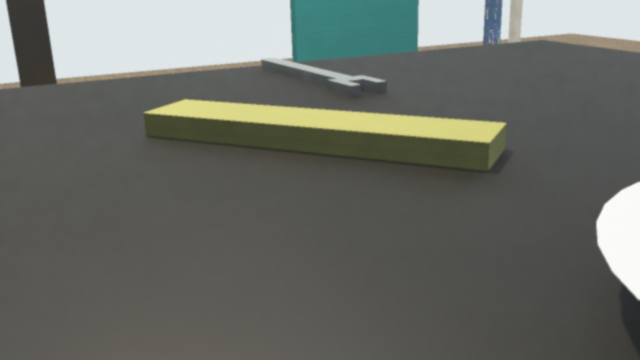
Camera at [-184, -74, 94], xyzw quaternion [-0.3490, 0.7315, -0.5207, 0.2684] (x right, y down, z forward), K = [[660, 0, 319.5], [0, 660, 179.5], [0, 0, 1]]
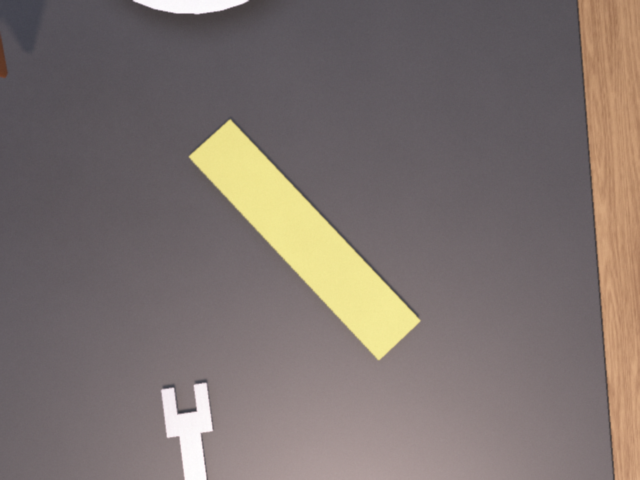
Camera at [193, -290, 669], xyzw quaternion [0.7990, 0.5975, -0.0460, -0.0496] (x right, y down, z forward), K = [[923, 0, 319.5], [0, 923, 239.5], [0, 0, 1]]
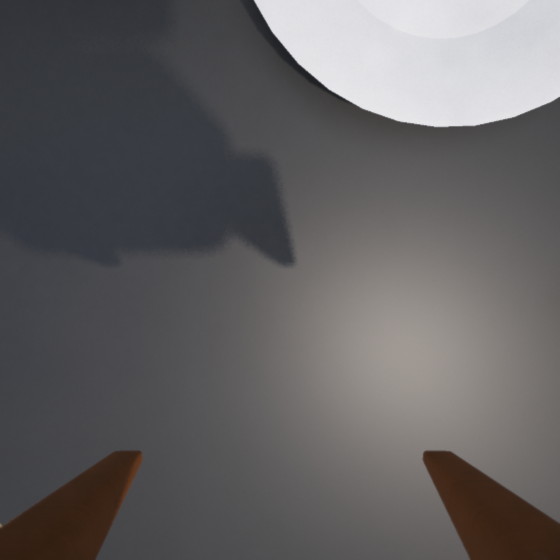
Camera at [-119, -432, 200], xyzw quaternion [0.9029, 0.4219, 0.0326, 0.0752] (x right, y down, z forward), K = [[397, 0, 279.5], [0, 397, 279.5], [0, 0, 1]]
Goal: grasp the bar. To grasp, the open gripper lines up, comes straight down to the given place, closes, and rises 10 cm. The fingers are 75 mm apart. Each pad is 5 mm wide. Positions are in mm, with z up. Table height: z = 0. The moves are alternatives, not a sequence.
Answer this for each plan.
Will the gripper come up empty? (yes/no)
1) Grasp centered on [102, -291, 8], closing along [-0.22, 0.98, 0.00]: no
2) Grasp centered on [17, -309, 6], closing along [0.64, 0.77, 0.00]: yes
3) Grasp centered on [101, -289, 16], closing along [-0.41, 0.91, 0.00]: yes
